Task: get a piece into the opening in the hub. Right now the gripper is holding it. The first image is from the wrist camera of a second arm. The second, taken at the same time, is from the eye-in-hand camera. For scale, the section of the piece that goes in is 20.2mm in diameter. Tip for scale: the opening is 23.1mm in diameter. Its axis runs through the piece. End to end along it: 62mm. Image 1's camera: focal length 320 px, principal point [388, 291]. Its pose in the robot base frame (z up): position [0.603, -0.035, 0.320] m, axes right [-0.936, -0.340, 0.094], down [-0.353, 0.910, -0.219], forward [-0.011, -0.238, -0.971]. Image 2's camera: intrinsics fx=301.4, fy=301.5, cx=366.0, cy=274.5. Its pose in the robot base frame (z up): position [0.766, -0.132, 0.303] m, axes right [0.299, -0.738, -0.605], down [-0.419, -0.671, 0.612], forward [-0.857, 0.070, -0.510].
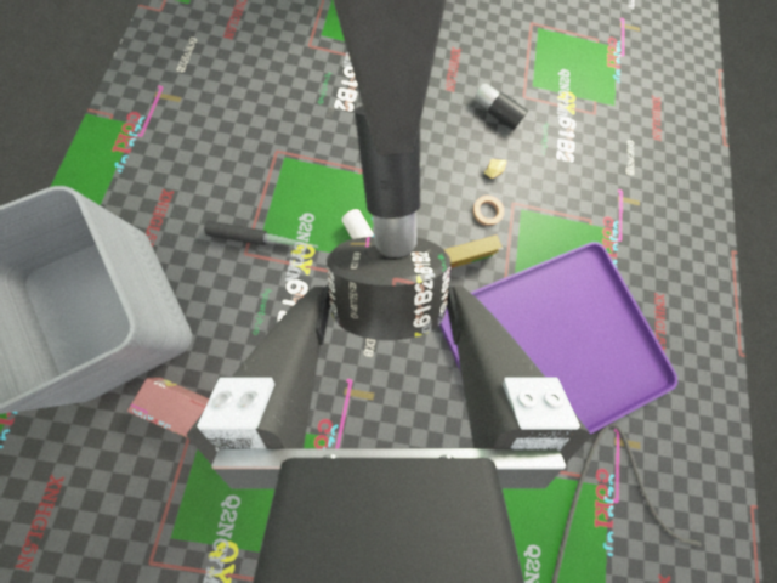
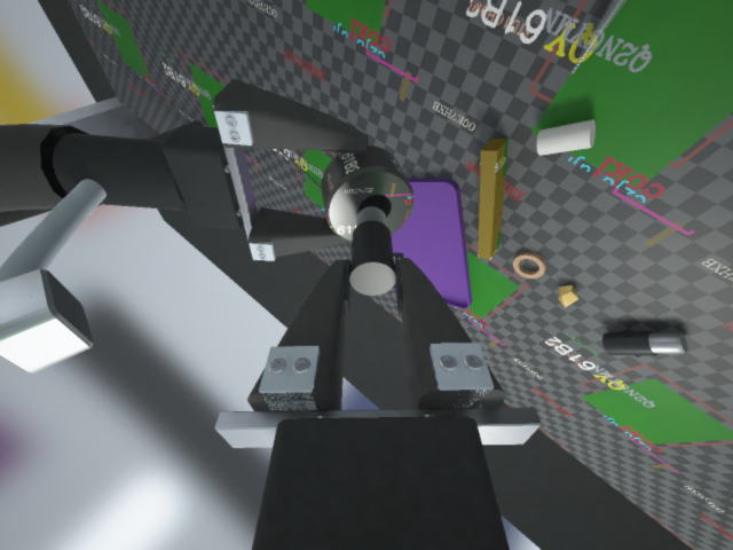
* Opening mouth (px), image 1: [387, 250]
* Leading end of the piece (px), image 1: [396, 247]
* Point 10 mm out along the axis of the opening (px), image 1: [387, 231]
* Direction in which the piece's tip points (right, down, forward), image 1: [0.07, 0.76, 0.65]
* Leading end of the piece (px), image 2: [371, 217]
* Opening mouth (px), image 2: [375, 209]
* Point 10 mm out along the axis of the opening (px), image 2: [378, 218]
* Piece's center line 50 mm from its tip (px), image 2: [372, 265]
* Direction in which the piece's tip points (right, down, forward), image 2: [0.00, -0.68, 0.73]
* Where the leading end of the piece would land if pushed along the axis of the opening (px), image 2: [370, 215]
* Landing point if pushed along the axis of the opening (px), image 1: [396, 253]
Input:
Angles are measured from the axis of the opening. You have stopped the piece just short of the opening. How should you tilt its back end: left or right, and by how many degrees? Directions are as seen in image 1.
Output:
Right, 4°
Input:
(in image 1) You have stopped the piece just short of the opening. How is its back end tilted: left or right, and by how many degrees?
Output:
Left, 4°
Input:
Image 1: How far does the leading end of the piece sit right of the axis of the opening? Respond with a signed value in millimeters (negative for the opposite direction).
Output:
+5
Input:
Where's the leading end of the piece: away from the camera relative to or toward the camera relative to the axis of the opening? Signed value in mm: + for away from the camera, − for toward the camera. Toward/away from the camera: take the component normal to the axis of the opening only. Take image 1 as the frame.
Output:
-3
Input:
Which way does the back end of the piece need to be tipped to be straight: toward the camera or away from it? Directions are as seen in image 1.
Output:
The back end needs to be tipped away from the camera.
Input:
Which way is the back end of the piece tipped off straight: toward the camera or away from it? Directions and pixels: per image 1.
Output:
The back end is tipped toward the camera.
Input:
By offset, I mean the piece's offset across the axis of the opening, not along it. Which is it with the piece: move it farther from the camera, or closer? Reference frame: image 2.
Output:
Move it closer to the camera, 3 mm.
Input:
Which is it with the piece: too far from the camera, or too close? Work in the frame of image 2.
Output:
Too far from the camera, 3 mm.
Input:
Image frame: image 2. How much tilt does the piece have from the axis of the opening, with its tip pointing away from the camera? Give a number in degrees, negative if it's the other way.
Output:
+8
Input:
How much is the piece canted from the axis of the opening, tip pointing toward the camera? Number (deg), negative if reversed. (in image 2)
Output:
-8
